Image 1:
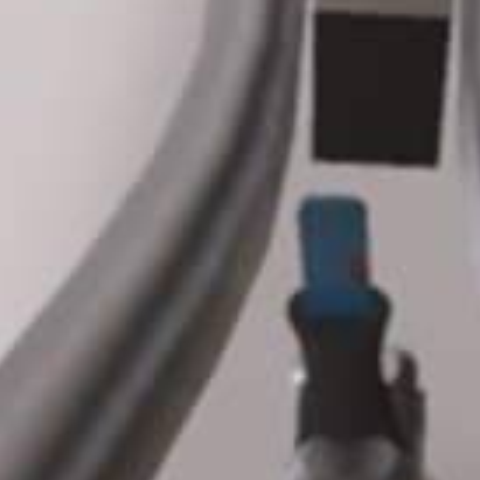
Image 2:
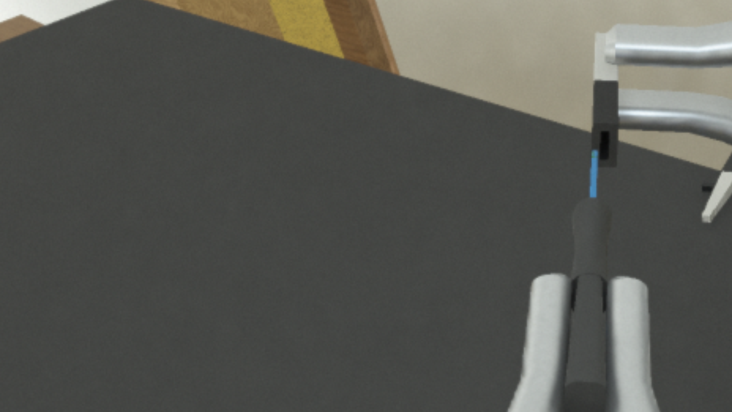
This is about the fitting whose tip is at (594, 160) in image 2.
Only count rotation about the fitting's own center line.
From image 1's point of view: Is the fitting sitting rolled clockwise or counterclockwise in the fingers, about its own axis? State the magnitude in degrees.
0°
